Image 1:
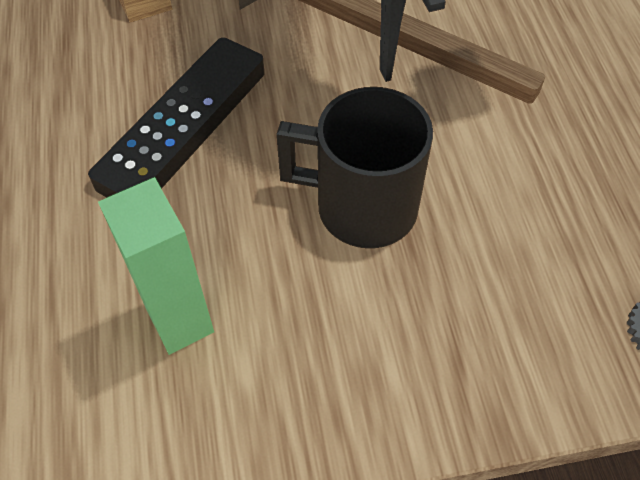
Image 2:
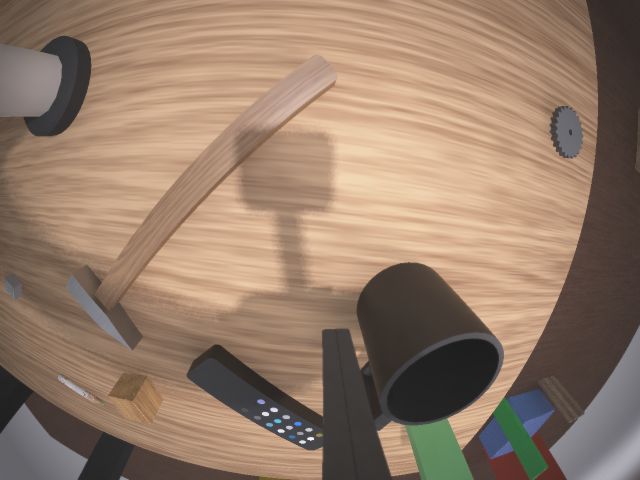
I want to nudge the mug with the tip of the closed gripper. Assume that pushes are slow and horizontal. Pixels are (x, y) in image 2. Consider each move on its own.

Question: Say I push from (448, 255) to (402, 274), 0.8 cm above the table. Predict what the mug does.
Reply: It slides, and turns counterclockwise by about 25° (seen from above).

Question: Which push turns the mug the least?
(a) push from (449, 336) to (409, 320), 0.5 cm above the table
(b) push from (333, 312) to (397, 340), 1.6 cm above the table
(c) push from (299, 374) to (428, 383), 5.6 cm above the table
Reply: (a)

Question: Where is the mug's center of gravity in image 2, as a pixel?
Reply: (412, 340)

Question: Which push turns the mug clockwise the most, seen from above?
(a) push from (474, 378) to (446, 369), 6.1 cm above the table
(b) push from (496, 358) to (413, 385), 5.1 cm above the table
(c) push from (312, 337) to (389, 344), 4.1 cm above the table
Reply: (b)

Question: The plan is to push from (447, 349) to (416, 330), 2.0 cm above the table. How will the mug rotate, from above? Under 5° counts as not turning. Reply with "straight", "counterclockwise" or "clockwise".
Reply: straight

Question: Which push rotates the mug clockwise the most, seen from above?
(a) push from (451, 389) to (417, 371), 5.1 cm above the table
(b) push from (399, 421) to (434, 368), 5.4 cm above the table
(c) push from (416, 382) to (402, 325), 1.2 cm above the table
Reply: (a)
